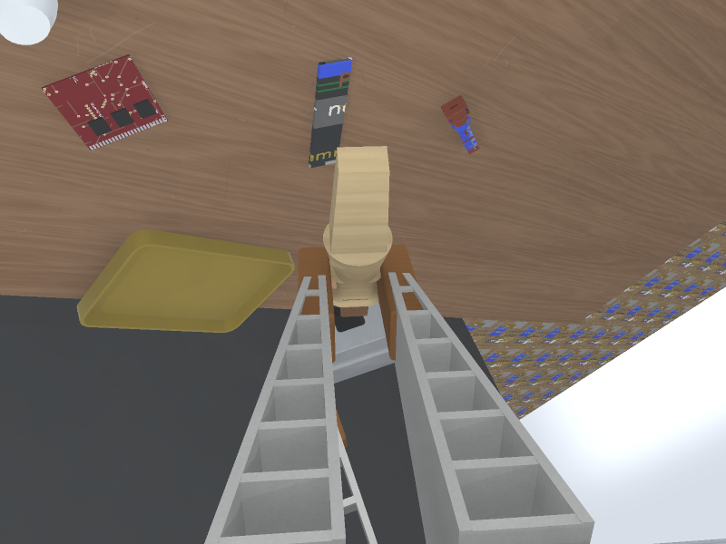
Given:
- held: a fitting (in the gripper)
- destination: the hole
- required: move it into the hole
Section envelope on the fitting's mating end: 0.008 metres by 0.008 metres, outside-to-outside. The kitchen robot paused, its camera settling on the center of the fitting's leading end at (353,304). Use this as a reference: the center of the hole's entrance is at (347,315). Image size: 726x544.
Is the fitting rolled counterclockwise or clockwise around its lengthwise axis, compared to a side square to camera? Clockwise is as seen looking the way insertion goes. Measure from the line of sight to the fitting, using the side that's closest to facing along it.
counterclockwise
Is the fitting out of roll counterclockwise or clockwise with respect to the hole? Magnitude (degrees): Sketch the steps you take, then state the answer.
Across its tip, its midline runs from (340,305) to (366,304)
Matched to the hole, that would run from (341,308) to (365,301)
So it's rolled about 16° clockwise
Answer: clockwise, 16 degrees
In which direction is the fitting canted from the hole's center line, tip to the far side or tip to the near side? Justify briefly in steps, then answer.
If it were straight, the fitting would be seen about 23° from end-on
It's seen about 27° from end-on
Its rear end leans 27 - 23 = 4° to the far side, so its tip points to the near side
Answer: near side
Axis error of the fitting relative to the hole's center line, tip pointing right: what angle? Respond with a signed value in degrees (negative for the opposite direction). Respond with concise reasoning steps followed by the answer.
Tip at (353,304)
50 mm back along its center line: (359,208)
If it were straight, that would be at (347,221)
The difference has a component of 12.9 px right
At about 4.23 px/mm, that's 12.9 / 4.23 = 3.0 mm
Its rear end leans asin(3.0 / 50) = 3° that way, so its tip points left
Answer: -3
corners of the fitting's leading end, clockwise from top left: (340,294), (365,293), (367,315), (341,316)
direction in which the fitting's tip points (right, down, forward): [-0.05, 0.50, 0.87]
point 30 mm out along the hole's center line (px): (343,273)
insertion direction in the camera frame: [0.01, 0.43, 0.90]
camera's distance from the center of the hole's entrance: 21.7 cm
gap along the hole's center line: 6.0 mm
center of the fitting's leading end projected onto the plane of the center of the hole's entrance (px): (353,312)
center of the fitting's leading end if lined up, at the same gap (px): (346,307)
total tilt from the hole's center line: 5 degrees
